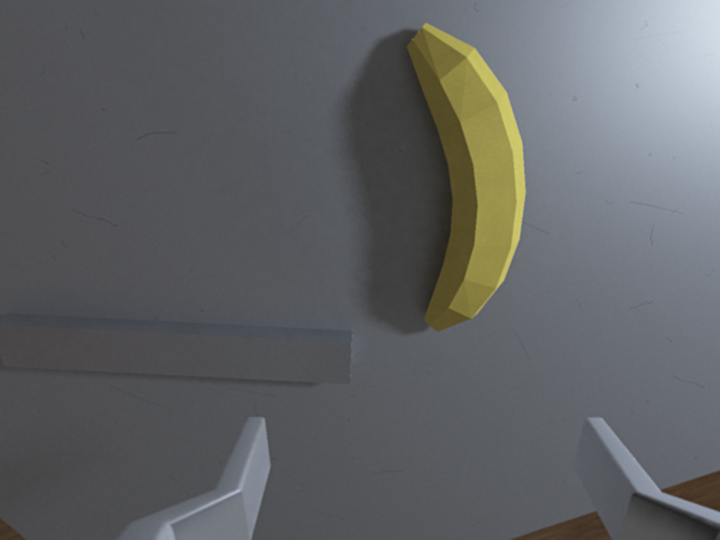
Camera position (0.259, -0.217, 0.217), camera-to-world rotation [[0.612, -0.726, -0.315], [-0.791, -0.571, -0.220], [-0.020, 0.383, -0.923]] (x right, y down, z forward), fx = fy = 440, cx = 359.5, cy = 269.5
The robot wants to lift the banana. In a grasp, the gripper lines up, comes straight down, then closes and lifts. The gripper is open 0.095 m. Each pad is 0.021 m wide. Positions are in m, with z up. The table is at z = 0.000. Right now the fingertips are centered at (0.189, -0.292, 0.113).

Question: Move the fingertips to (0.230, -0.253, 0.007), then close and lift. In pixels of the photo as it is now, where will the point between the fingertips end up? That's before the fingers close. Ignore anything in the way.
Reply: (390, 189)

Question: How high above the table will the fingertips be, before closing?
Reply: 0.007 m

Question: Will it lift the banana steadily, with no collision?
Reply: No

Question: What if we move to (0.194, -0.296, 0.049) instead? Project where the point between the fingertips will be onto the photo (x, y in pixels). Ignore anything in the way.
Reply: (419, 333)

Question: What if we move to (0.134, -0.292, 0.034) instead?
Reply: (334, 393)

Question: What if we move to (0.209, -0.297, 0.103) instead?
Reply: (471, 392)

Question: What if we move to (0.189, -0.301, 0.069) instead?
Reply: (426, 372)
